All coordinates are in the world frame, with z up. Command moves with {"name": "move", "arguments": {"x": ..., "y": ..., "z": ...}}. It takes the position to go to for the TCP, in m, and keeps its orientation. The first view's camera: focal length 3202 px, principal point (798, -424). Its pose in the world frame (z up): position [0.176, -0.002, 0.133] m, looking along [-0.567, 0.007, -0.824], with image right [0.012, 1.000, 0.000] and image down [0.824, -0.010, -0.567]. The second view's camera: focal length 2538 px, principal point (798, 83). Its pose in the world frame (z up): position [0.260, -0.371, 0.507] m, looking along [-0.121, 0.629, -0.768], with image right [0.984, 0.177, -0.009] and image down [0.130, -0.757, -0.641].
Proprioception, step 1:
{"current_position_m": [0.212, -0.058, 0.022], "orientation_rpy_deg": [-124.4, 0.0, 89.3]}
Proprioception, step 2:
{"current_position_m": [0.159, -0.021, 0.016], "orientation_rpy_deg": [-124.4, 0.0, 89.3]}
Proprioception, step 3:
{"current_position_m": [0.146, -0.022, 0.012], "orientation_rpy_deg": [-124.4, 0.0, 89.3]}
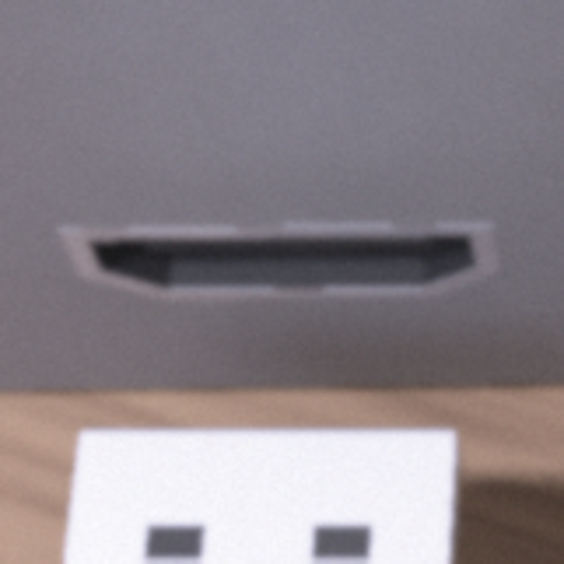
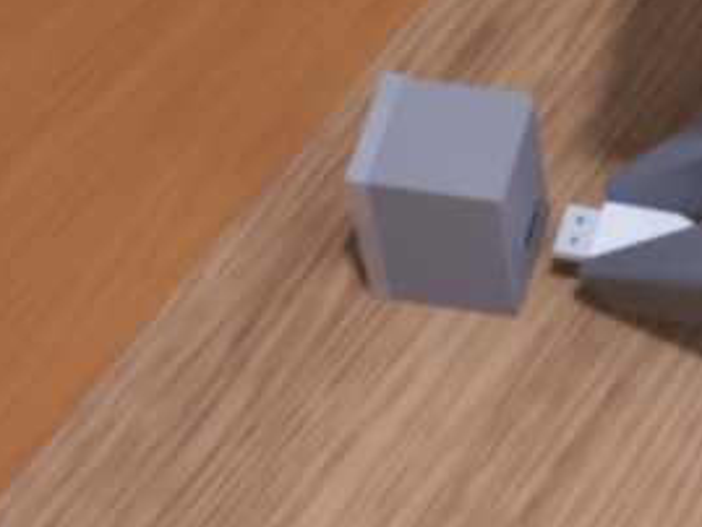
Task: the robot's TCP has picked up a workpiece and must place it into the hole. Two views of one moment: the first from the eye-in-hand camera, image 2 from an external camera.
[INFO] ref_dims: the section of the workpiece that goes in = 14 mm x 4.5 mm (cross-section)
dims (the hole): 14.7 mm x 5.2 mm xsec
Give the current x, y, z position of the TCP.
[0.146, -0.022, 0.012]
